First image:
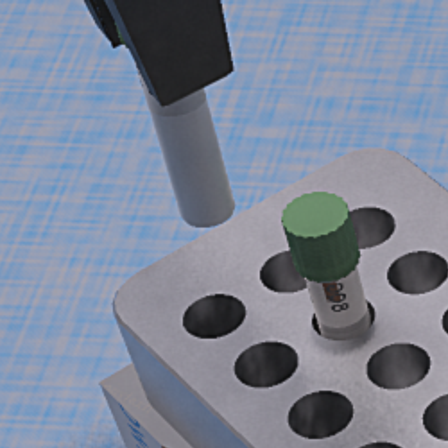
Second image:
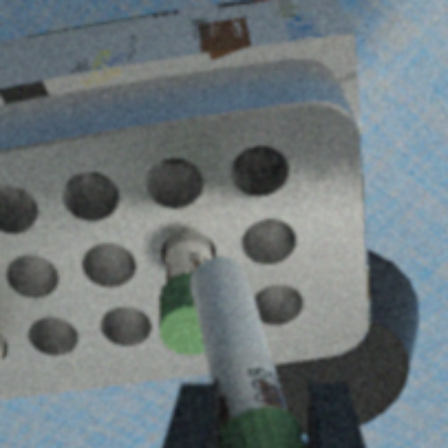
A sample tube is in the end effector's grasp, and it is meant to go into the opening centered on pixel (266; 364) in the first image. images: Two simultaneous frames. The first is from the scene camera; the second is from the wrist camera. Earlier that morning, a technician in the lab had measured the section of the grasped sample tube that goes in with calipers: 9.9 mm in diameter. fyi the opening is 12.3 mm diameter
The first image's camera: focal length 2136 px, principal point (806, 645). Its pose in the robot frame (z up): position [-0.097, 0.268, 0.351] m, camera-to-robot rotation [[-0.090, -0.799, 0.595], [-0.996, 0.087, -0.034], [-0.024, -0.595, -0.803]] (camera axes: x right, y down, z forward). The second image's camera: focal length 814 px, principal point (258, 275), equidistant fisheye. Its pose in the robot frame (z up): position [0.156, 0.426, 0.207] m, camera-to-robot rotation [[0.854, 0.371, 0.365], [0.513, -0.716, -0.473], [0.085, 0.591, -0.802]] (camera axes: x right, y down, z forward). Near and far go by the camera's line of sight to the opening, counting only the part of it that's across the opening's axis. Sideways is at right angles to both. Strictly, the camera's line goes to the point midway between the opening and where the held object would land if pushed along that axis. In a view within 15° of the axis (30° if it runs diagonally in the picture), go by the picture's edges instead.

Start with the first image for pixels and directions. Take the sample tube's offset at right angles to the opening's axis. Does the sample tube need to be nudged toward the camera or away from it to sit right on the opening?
Toward it
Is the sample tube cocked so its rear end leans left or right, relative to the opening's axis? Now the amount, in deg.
right, 2°
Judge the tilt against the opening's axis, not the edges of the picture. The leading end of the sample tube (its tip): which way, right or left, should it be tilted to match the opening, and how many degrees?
Right, 2°
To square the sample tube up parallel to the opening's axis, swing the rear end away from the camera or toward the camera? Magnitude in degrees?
toward, 7°
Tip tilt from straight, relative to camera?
7° toward the camera.
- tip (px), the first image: (208, 213)
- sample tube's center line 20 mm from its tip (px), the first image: (181, 116)
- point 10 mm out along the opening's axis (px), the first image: (254, 326)
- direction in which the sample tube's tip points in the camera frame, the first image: [0.04, 0.69, 0.72]
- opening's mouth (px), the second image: (174, 184)
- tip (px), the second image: (217, 276)
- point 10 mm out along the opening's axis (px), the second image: (174, 209)
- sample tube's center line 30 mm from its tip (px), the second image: (250, 404)
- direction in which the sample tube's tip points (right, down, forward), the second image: [-0.20, -0.63, 0.75]
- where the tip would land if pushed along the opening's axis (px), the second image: (210, 184)
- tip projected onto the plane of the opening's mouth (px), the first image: (250, 340)
